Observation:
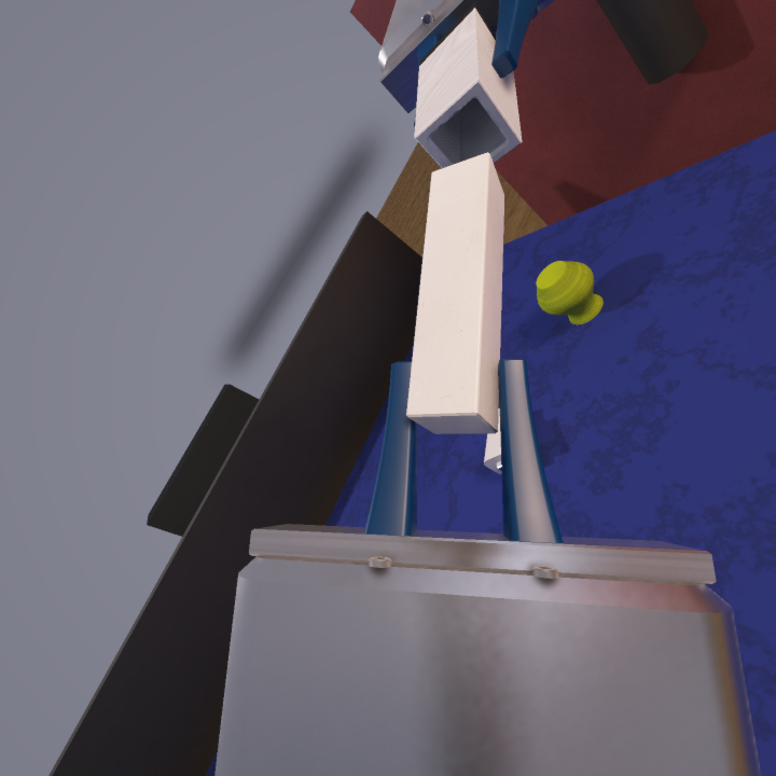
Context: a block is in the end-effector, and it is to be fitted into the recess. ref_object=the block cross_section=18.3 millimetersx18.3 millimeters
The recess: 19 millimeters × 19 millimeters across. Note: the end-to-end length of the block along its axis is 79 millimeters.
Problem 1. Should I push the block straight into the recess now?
No. Swing the block's back end 4° right and 7° toward the camera, pivoting on its leading end. Turn it 17° counterclockwise, as seen from its back end. Then push it straight in.

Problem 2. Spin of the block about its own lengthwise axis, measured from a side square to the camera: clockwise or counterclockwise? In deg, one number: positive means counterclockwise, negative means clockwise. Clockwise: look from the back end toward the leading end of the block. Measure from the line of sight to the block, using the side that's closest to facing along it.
21

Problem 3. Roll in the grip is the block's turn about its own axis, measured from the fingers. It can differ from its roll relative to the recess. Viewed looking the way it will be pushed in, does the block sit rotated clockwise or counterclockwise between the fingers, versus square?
counterclockwise

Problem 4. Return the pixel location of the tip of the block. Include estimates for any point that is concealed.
[468, 184]

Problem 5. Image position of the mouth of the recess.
[468, 140]

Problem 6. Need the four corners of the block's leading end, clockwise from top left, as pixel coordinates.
[433, 172], [488, 152], [503, 195], [452, 210]

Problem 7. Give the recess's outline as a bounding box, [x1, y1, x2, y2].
[428, 97, 507, 176]

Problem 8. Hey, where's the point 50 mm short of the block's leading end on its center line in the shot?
[459, 324]

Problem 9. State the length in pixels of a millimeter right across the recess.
3.0

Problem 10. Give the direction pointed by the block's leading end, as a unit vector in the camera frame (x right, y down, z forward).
[0.12, -0.94, 0.32]

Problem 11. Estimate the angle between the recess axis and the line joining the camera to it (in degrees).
32°

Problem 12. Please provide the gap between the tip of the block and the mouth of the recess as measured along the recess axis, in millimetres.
22.8 mm

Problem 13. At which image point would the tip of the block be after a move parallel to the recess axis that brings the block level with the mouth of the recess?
[467, 139]
